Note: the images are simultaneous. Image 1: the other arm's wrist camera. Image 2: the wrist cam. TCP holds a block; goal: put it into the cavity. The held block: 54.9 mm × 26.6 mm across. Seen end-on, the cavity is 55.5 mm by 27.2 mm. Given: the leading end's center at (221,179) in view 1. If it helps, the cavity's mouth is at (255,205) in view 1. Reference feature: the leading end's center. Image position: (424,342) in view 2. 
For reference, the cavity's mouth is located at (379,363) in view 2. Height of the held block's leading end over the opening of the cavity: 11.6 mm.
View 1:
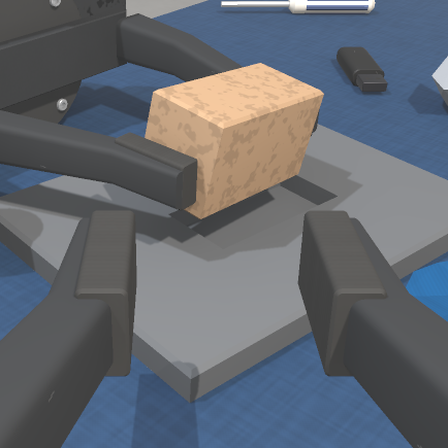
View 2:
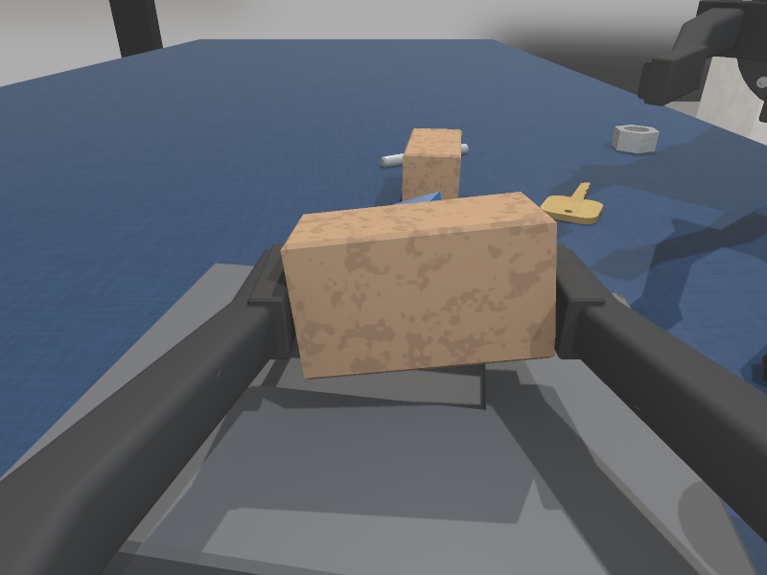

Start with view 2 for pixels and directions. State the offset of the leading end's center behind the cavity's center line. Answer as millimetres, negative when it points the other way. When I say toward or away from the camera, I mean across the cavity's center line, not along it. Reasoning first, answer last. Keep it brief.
View 2: leading end at (424,342), cavity at (379,363)
View 1: leading end at (221,179), cavity at (255,205)
Let g be the gap along the axis, d the offset away from view 2's camera, and s the offset to the right in view 2
s ≈ 11.4 mm
In view 2 it looks 4.9 mm out along the axis: 0.8 g + 0.6 d - 0.03 s = 4.9
In view 1 it looks 7.4 mm out along the axis: 0.87 g - 0.29 d - 0.4 s = 7.4
Solving: g = 11.5 mm, d = -6.6 mm
So: -6.6

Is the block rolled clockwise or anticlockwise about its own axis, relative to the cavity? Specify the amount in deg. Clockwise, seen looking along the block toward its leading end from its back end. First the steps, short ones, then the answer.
Across its leading end, its midline runs from (316,352) to (534,332)
Matched to the cavity, that would run from (320,344) to (537,341)
So it's rolled about 9° anticlockwise
So: anticlockwise, 9°

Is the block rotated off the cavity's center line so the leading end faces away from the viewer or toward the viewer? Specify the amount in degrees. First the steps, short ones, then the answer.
If it were straight, the block would be seen about 55° from end-on
It's seen about 62° from end-on
Its back end leans 62 - 55 = 7° away from the viewer, so its leading end points toward the viewer
So: toward, 7°

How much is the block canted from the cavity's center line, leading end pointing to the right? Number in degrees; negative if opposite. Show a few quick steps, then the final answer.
Leading end at (424,342)
30 mm back along its center line: (414,223)
If it were straight, that would be at (429,228)
The difference has a component of 15.4 px to the left
At about 4.58 px/mm, that's 15.4 / 4.58 = 3.4 mm
Its back end leans asin(3.4 / 30) = 7° that way, so its leading end points to the right
So: 7

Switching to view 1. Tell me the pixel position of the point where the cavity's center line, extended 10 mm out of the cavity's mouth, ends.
(257,179)

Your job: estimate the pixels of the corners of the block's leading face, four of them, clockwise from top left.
(140,183), (238,146), (293,175), (199,219)

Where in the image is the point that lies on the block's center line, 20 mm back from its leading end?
(235,124)

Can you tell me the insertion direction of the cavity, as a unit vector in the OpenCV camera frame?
[-0.02, 0.82, 0.58]

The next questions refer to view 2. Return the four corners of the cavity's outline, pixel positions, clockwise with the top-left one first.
(294,326), (485,344), (485,410), (261,385)

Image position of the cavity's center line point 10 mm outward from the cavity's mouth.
(379,332)

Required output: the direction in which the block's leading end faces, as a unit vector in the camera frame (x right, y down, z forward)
[0.11, 0.92, 0.37]

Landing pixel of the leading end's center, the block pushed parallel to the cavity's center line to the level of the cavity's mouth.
(422,380)

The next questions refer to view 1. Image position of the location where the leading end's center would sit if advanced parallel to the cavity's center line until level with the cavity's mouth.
(219,209)
